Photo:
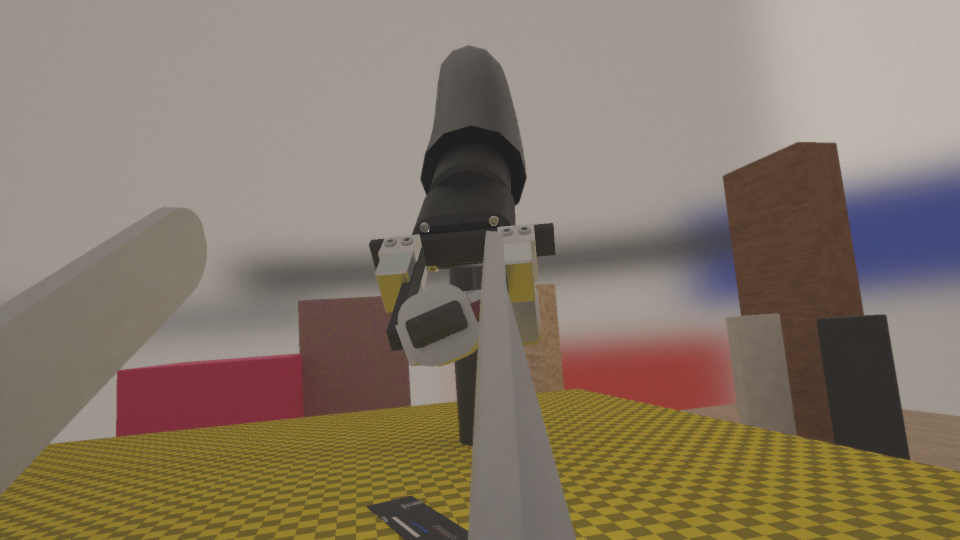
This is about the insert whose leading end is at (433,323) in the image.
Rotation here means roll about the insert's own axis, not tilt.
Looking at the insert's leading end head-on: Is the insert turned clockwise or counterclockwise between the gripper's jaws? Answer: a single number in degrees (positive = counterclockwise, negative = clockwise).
19
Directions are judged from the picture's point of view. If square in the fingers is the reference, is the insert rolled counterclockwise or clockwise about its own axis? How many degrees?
19 deg counterclockwise
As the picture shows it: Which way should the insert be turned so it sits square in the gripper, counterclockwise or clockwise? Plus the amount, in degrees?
19 deg clockwise
